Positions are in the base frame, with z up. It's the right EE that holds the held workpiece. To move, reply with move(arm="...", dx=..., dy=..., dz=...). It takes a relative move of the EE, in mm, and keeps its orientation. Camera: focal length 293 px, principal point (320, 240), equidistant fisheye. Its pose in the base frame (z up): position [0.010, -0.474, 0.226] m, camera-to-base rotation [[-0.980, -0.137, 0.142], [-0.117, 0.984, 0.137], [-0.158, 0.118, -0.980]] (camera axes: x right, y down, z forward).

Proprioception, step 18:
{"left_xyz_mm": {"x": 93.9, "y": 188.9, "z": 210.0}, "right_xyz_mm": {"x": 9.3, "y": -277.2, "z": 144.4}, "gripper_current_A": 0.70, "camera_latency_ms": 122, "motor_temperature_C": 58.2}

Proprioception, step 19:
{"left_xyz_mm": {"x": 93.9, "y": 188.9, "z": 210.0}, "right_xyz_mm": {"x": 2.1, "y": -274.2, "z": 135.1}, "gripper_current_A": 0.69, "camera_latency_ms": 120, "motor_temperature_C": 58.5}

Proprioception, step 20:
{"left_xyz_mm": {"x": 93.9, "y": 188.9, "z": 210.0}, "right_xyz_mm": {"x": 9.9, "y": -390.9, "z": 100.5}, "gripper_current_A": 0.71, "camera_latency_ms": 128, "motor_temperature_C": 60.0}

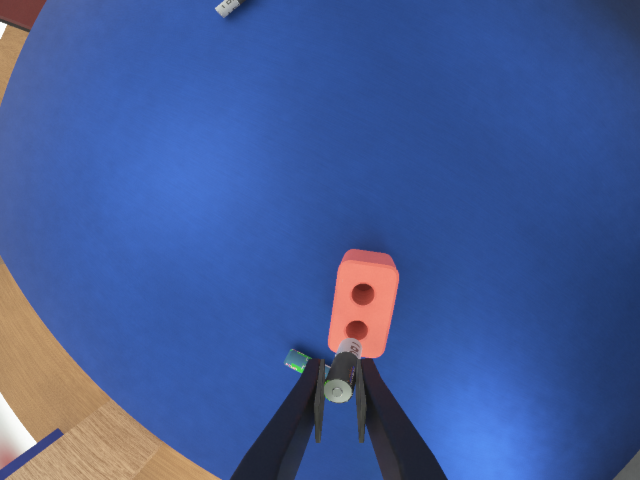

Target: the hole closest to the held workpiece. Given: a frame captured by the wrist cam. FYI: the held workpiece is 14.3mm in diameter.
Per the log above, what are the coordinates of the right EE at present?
{"x": 9.9, "y": -390.9, "z": 100.5}
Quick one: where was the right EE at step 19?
{"x": 2.1, "y": -274.2, "z": 135.1}
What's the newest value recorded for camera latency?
128 ms
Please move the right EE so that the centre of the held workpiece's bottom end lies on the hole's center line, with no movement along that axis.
move(arm="right", dx=-2.4, dy=-4.1, dz=0.0)
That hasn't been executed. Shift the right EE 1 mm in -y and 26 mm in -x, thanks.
move(arm="right", dx=-26.0, dy=-1.0, dz=0.0)
